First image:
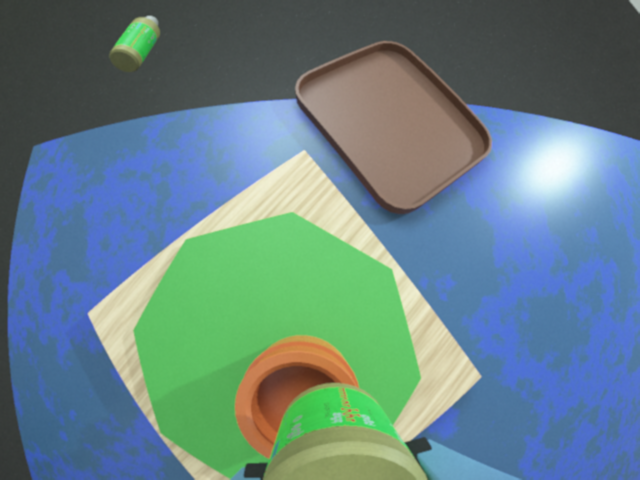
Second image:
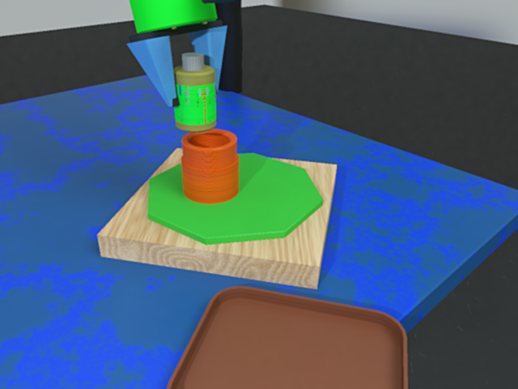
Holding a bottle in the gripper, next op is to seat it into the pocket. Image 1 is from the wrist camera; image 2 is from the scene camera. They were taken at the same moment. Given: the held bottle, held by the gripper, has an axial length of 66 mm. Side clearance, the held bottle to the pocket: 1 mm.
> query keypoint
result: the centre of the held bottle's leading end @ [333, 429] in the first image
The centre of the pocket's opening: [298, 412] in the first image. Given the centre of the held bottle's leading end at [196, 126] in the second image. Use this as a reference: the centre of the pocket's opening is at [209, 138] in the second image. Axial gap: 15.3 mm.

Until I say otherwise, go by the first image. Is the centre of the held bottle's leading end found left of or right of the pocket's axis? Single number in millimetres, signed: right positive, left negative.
13.3
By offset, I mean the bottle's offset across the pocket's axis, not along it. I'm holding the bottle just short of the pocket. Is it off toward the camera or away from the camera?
It's off away from the camera.
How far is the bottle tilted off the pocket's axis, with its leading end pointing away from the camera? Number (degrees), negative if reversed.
-1
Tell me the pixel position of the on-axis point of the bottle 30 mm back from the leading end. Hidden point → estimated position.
[338, 468]
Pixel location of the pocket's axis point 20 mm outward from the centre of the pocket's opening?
[296, 430]
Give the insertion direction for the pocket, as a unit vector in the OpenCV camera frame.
[-0.03, 0.23, 0.97]
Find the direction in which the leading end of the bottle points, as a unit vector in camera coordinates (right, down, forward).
[-0.01, 0.22, 0.98]
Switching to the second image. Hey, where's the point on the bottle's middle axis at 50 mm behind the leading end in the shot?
[193, 72]
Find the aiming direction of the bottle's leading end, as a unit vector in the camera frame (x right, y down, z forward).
[-0.02, 0.89, 0.46]
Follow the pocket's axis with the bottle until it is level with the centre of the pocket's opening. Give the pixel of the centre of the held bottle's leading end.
[196, 141]
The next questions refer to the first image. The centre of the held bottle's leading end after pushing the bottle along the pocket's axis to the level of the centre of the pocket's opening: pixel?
[330, 416]
